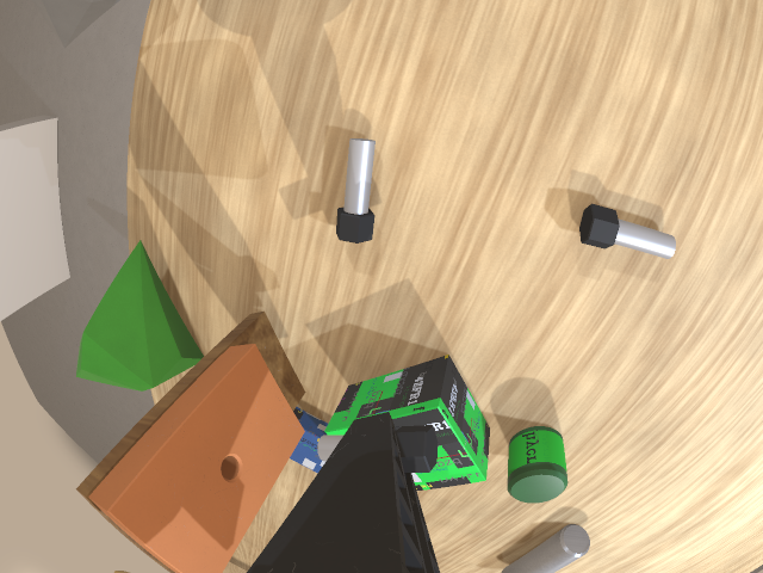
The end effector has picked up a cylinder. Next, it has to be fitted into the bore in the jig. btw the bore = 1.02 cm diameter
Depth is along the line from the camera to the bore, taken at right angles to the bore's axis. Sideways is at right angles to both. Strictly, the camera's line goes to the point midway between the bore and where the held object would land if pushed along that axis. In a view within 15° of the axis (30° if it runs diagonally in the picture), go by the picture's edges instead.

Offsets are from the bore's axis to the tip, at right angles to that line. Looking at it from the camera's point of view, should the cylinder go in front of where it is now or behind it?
front
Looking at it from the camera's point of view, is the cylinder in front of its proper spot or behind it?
behind
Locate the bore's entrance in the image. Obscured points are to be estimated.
(232, 468)
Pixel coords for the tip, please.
(325, 448)
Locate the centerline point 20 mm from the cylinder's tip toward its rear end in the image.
(374, 449)
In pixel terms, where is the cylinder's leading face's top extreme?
(325, 435)
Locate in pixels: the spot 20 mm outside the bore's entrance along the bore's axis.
(268, 474)
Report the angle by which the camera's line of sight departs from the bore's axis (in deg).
43°
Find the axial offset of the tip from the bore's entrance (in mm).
39 mm
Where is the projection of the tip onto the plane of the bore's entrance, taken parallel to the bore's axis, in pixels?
(248, 441)
